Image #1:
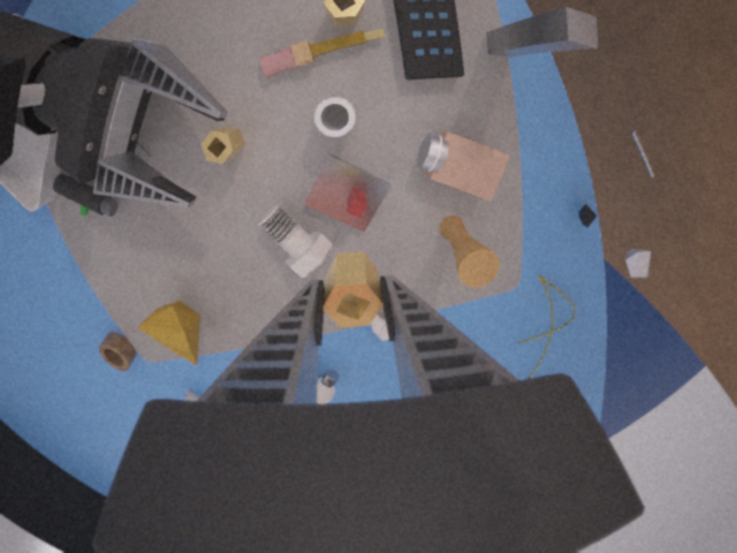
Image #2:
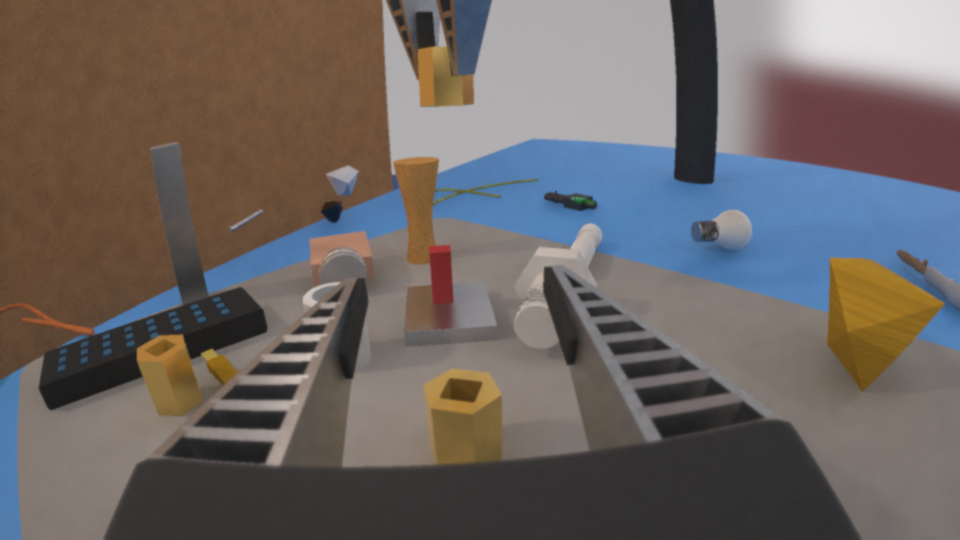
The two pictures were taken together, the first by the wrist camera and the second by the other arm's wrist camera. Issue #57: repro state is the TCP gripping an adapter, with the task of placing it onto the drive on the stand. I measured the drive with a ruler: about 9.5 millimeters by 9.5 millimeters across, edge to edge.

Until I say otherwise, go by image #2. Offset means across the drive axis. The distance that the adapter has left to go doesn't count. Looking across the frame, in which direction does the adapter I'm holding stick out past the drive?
To the right.
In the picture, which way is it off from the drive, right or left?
right
